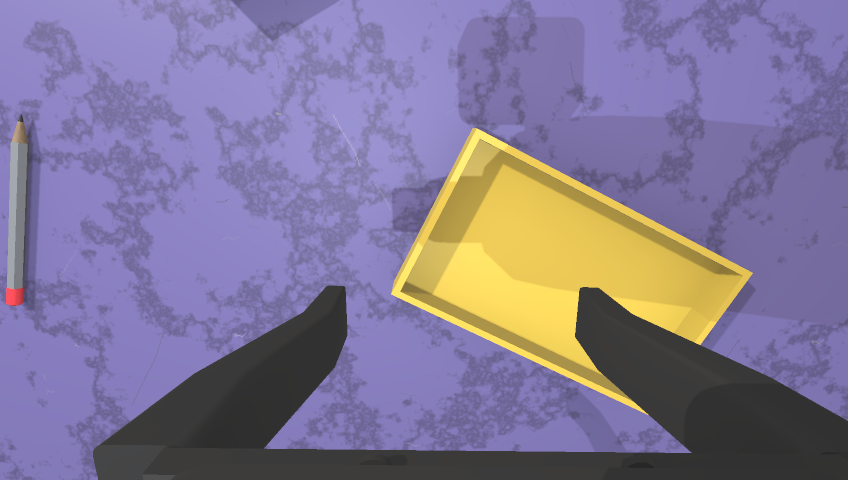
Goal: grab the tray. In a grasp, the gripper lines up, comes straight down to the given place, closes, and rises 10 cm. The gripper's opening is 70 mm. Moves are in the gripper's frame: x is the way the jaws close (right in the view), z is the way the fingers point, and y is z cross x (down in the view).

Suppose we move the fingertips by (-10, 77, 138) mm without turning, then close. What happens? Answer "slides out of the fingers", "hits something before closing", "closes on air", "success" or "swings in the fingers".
hits something before closing

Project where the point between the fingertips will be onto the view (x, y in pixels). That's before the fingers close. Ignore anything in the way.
(427, 334)
